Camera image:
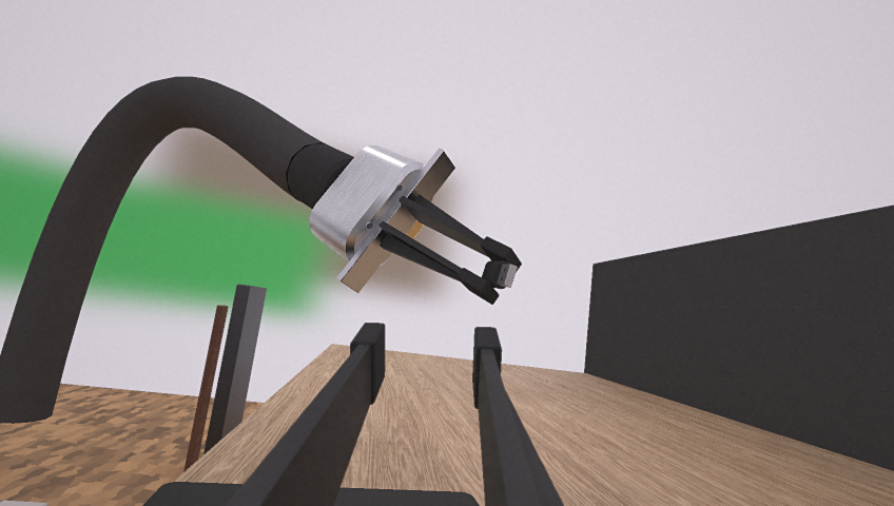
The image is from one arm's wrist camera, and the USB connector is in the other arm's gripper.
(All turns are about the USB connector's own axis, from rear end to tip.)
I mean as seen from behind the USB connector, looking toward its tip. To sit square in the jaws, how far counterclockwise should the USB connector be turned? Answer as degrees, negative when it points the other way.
18.8
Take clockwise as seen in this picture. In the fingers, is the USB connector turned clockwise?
No
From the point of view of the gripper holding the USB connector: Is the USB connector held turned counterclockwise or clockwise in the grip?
Clockwise
